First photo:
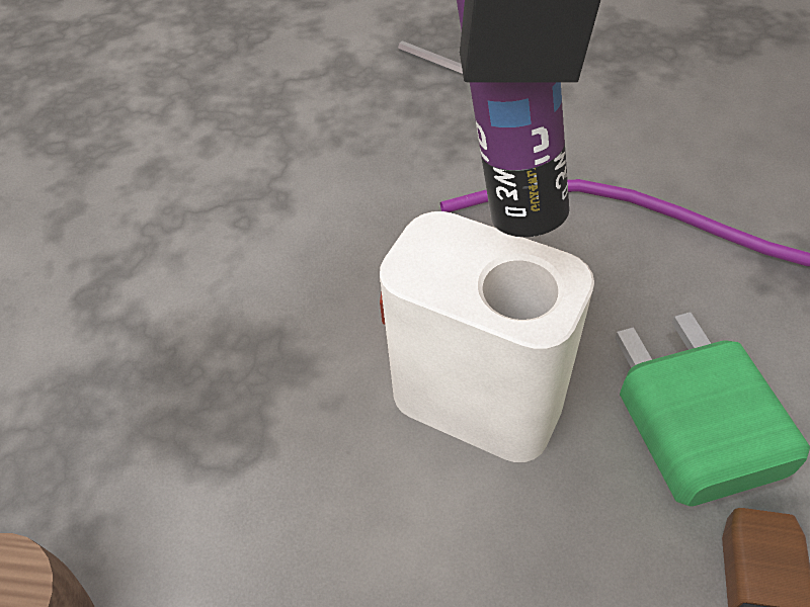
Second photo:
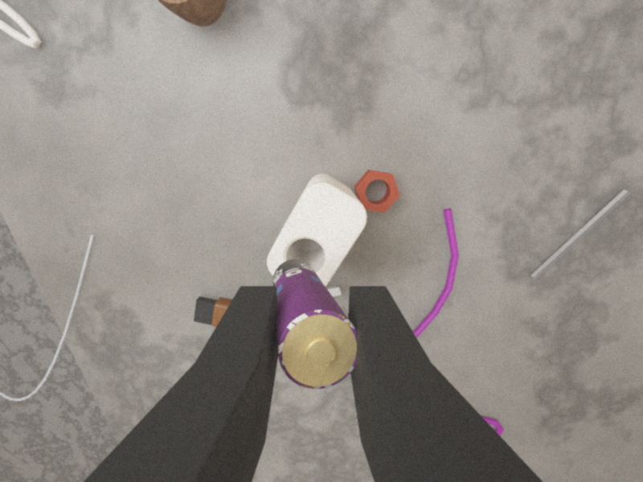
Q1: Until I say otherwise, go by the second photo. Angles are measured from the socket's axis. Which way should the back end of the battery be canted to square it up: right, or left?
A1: It should be canted left.

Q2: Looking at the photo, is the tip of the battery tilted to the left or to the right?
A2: To the left.

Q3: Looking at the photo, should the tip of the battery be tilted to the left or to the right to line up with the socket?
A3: To the right.

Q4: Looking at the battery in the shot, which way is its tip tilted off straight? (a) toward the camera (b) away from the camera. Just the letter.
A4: b

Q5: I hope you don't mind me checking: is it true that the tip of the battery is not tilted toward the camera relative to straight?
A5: Yes

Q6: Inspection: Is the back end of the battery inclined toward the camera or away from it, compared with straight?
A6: The back end is inclined 11° toward the camera.

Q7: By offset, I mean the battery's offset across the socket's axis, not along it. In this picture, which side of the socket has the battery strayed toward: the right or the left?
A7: It has strayed toward the left.
